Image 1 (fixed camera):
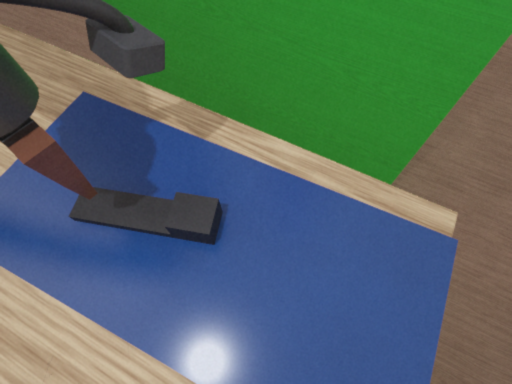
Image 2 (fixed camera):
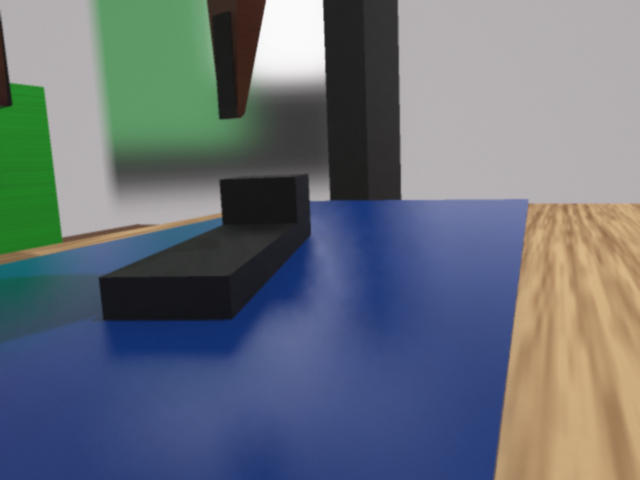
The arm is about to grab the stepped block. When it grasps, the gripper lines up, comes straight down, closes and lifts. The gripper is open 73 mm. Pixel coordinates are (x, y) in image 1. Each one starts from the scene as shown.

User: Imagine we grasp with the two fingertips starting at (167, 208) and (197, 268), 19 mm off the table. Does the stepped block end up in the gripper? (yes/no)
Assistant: no

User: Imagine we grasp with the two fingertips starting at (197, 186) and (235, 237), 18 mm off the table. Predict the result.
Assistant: It slips out as the fingers close.

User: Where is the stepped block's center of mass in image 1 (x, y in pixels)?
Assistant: (162, 215)

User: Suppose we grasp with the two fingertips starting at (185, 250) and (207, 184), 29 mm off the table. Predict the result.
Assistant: It's held firmly, and lifts cleanly.

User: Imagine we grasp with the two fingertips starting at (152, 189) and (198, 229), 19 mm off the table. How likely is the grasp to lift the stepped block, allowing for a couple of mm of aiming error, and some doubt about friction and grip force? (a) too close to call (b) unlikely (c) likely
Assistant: b

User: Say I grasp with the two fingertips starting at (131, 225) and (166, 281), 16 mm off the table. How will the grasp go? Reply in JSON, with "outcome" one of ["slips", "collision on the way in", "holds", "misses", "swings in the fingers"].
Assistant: {"outcome": "misses"}

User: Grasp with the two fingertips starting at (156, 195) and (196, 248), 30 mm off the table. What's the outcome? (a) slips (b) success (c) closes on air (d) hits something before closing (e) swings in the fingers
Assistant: a

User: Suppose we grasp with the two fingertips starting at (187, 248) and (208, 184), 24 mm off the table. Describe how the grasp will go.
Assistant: It's held firmly, and lifts cleanly.

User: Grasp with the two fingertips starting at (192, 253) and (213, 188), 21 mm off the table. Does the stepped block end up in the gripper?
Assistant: Yes
